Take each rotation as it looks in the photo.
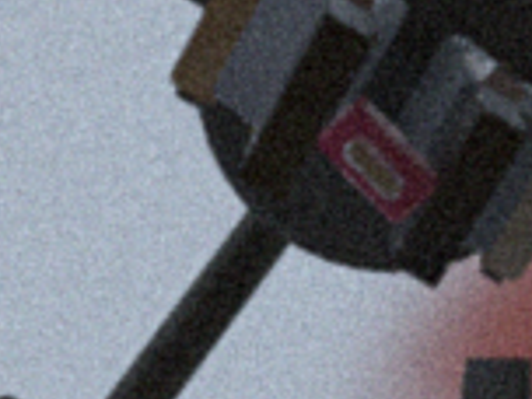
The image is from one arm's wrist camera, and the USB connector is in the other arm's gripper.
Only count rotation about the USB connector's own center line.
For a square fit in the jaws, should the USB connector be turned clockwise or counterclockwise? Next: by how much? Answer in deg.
16 degrees counterclockwise
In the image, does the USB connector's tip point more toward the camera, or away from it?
toward
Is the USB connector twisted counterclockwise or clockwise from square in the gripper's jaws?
clockwise
